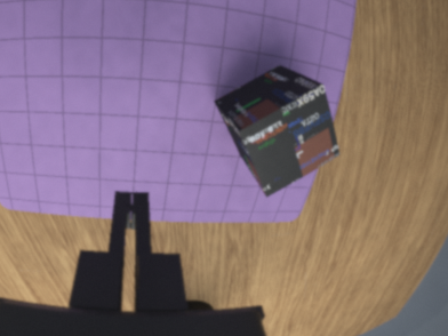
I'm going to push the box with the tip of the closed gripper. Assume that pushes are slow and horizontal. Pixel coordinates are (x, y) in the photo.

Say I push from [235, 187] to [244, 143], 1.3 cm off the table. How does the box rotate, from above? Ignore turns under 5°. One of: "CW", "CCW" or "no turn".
CW

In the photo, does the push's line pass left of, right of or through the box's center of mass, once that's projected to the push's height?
Left of it

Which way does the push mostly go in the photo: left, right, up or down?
up
